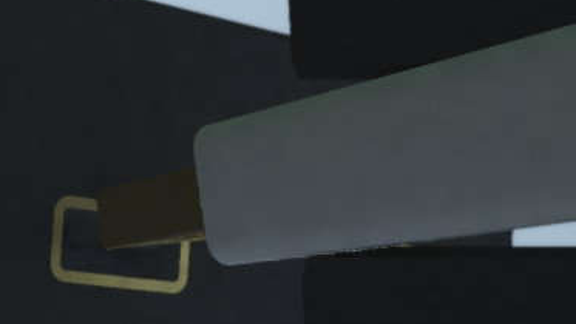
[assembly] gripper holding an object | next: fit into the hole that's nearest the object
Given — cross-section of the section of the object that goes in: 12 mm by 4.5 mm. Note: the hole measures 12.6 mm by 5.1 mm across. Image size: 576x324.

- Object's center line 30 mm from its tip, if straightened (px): (532,198)
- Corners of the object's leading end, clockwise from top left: (92,190), (209,182), (217,238), (100,250)
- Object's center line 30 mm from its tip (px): (529,141)
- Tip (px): (156,215)

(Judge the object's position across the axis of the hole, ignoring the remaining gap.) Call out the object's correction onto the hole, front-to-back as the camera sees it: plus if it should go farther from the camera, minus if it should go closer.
+1.3 mm

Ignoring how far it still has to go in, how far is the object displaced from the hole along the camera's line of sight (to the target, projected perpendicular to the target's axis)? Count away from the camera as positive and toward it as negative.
-1.3 mm

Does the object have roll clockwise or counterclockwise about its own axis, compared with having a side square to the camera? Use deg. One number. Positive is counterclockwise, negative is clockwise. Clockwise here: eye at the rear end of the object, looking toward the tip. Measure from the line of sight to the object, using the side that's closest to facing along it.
-5

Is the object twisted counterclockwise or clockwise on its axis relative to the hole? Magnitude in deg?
Counterclockwise, 10 deg

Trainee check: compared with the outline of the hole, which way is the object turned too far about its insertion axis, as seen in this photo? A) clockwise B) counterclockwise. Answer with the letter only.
B
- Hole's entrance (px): (122,245)
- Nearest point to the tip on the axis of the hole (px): (170,245)

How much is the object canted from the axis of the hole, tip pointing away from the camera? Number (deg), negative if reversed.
0

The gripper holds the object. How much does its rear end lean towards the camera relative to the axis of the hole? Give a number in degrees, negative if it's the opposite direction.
0
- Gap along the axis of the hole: 5.5 mm
